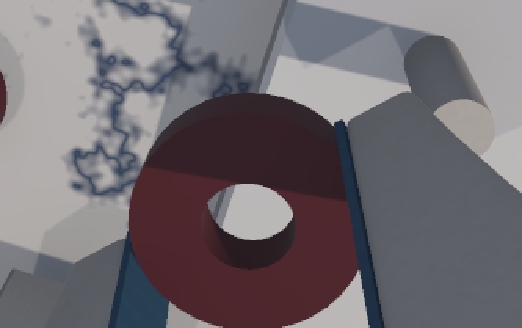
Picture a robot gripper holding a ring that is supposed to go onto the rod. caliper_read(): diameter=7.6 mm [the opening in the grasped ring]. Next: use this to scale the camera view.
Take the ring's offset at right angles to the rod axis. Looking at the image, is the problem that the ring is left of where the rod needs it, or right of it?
It's left of it.

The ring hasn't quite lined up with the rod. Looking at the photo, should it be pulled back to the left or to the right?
It should be pulled back to the right.

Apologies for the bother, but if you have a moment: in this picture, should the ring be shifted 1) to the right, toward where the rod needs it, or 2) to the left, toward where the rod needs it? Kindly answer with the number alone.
1

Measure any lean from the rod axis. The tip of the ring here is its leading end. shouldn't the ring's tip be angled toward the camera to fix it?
yes

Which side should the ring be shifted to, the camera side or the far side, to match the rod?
The far side, 4.8 mm.

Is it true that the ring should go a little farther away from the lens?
Yes
